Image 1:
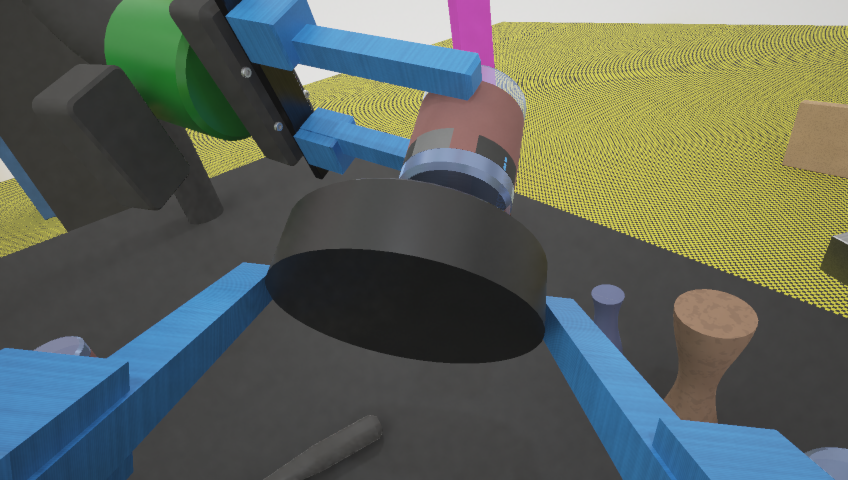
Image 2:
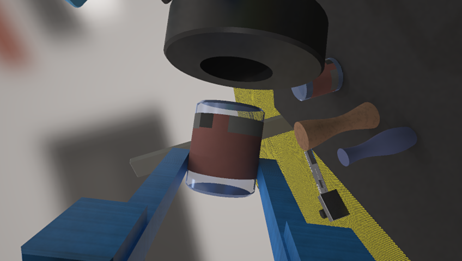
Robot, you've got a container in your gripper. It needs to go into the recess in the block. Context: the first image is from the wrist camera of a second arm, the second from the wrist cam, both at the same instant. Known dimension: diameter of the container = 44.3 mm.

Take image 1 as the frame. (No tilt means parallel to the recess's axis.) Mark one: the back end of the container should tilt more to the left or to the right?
left
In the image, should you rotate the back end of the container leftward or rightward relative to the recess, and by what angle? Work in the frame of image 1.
Leftward, 2°
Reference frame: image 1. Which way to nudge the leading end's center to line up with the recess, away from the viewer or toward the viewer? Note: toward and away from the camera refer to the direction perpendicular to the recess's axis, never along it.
away
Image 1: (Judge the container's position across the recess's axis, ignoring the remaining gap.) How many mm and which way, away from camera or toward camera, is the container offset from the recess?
2.0 mm toward the camera.
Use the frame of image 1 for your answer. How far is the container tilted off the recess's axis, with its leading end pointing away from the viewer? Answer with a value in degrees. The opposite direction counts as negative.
1
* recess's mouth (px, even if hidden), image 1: (425, 252)
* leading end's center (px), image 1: (452, 204)
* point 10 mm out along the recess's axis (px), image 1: (429, 229)
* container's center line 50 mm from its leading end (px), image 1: (473, 109)
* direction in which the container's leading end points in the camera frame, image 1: [-0.21, 0.85, -0.47]
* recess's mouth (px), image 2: (236, 70)
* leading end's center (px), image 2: (231, 106)
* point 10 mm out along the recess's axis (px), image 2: (234, 86)
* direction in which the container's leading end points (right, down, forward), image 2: [0.13, -0.99, 0.03]
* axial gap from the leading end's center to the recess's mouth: 2.13 cm
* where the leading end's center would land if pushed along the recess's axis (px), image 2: (235, 74)
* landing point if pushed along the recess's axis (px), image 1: (443, 253)
